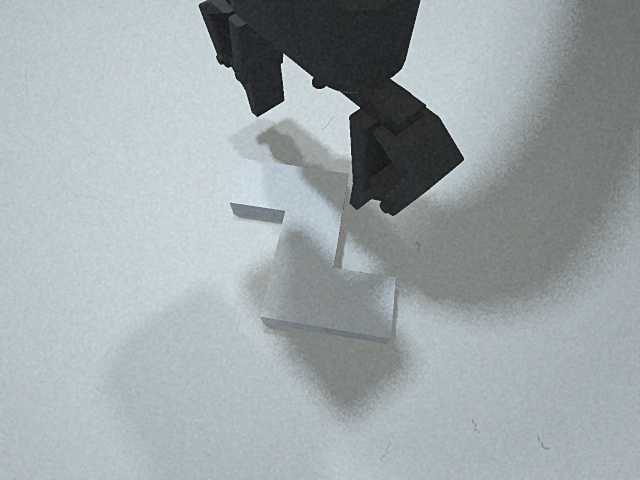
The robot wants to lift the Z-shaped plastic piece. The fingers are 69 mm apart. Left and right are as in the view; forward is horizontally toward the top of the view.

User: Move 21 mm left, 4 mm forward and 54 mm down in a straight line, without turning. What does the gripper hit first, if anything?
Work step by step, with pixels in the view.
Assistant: Path of the gripper's tip: (314, 147) to (281, 200)
Height above the table: 24 mm to -31 mm
After 15 mm, a finger hits the Z-shaped plastic piece at (342, 210).
Answer: The Z-shaped plastic piece
